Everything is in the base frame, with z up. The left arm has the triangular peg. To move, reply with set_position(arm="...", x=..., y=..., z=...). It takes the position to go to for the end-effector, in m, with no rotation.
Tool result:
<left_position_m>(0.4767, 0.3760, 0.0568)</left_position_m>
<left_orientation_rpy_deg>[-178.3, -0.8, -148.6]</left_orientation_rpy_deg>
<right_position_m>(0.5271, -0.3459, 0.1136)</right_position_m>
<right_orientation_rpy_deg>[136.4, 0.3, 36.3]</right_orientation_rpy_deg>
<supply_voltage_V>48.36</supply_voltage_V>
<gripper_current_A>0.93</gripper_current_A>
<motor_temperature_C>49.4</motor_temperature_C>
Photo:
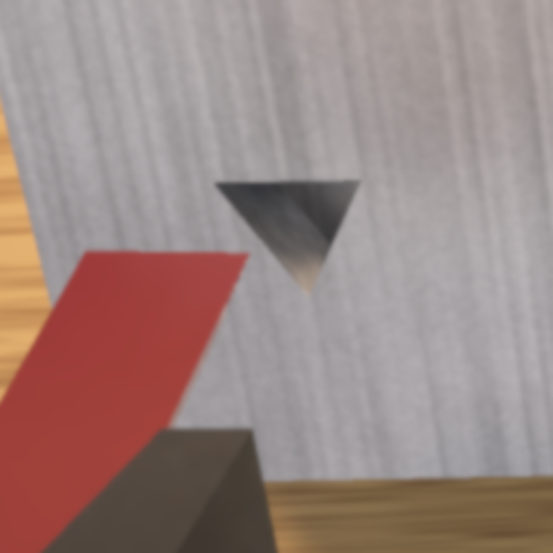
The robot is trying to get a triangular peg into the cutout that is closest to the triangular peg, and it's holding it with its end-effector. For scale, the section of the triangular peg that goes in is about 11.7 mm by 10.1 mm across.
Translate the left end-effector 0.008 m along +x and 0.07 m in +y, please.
set_position(arm="left", x=0.4847, y=0.4460, z=0.0568)

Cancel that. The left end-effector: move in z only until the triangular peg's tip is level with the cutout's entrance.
set_position(arm="left", x=0.4767, y=0.3760, z=0.0359)
